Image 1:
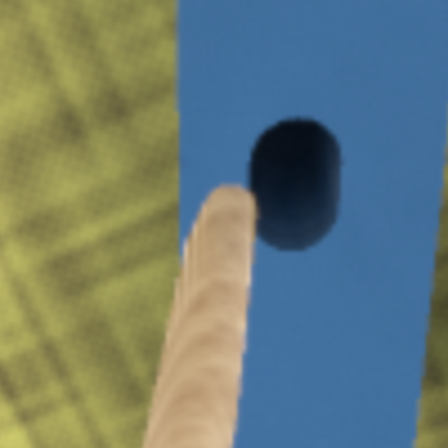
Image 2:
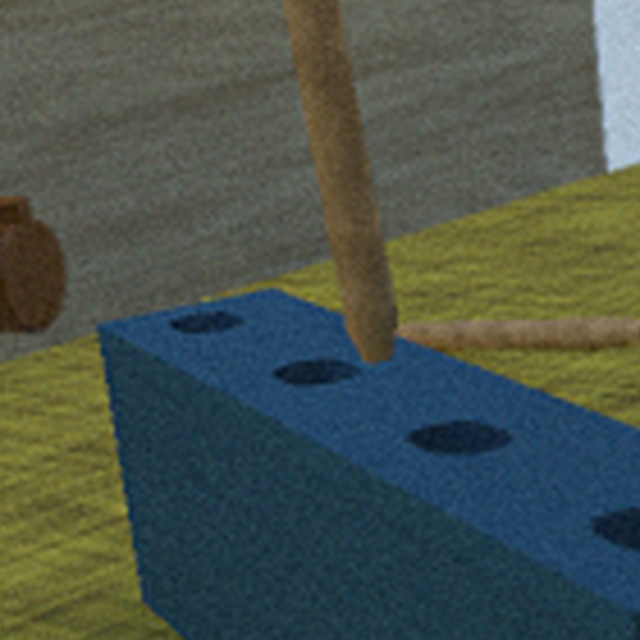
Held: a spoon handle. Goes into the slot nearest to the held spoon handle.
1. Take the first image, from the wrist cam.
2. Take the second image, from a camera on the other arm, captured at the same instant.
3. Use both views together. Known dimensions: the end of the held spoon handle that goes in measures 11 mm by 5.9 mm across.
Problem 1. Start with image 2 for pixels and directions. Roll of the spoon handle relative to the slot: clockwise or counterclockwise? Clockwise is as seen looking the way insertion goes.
Clockwise

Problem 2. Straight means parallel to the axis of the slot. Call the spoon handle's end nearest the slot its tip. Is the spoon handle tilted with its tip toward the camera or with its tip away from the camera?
It's tilted 2° with its tip away from the camera.

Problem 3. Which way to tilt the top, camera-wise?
Away from the camera.

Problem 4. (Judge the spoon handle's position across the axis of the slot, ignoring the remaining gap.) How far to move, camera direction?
3.0 mm away from the camera.

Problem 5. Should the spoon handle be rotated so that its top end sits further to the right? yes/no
yes

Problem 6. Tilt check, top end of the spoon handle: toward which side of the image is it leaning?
Left

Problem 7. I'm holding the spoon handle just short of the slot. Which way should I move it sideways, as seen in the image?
Right.

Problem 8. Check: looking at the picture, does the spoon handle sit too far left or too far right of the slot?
Too far left

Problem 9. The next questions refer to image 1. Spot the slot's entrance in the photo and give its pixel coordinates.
(294, 186)

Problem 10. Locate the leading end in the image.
(221, 219)

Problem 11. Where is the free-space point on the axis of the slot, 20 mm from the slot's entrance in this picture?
(304, 247)

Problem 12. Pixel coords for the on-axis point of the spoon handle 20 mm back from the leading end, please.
(211, 288)

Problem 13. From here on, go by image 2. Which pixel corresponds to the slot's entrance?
(458, 437)

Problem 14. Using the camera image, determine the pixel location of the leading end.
(379, 355)

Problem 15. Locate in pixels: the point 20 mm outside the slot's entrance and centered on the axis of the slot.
(440, 276)

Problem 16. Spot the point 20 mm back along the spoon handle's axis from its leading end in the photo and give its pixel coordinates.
(347, 189)

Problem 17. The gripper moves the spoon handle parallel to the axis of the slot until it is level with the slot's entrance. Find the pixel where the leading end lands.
(391, 452)

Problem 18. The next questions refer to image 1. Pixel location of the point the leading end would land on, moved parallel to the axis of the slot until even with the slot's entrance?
(220, 183)
